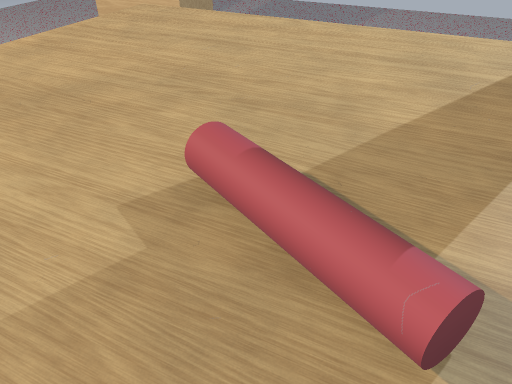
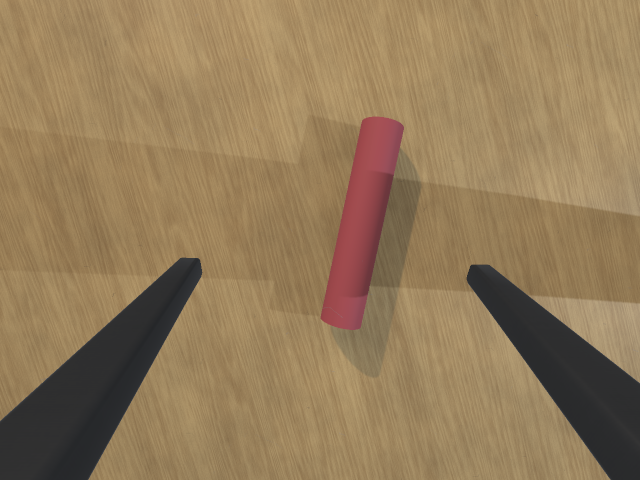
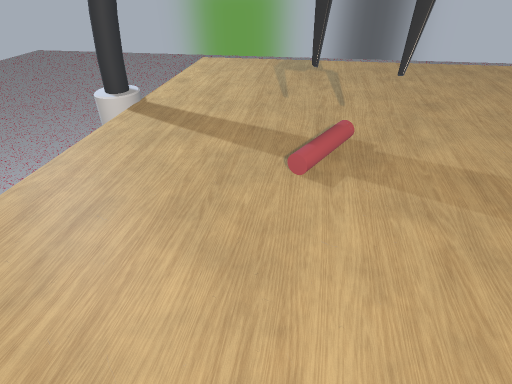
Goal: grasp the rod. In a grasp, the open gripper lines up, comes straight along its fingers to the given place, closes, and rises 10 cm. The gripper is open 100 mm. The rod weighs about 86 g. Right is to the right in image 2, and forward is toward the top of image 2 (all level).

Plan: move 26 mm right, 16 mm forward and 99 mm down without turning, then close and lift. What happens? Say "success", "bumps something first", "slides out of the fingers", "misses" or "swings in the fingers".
success
